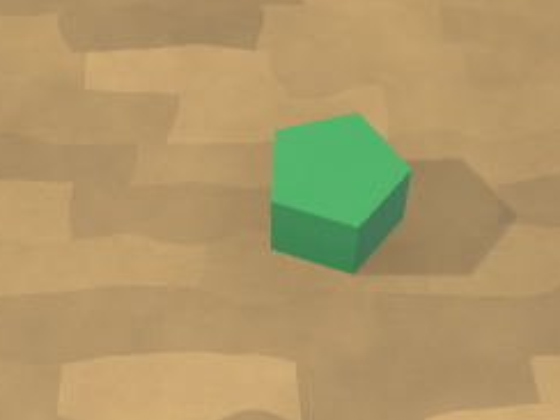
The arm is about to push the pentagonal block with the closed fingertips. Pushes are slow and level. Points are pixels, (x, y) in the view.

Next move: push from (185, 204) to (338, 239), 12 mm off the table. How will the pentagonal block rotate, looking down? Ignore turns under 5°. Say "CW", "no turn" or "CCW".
CCW
